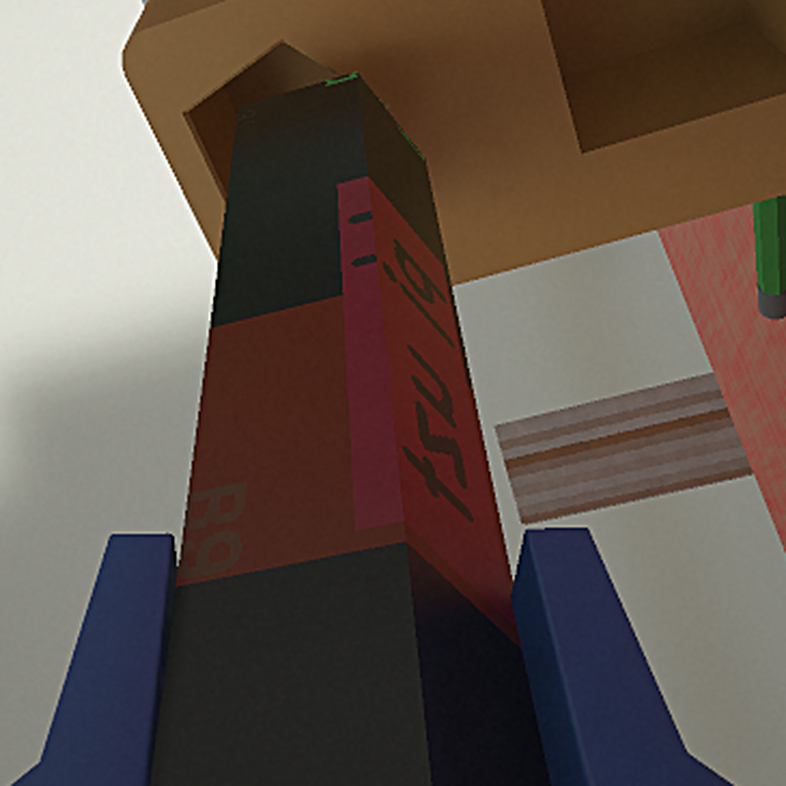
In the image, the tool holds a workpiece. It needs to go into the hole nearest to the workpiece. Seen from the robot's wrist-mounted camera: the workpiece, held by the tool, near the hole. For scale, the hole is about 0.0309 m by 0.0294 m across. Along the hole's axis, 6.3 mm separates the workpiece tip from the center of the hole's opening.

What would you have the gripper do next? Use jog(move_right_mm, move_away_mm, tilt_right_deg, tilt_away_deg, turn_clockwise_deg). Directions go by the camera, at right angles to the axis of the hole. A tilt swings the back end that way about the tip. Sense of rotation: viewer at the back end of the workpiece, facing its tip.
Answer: jog(-5.5, 1.1, -1, -3, -20)
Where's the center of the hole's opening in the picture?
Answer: (288, 139)
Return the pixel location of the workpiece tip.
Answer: (323, 154)
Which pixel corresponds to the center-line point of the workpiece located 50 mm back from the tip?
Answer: (330, 409)
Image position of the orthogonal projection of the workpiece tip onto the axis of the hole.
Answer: (286, 158)
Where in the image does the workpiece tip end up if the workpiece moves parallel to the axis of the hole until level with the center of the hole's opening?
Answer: (323, 135)
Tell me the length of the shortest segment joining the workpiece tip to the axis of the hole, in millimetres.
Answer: 5.6 mm
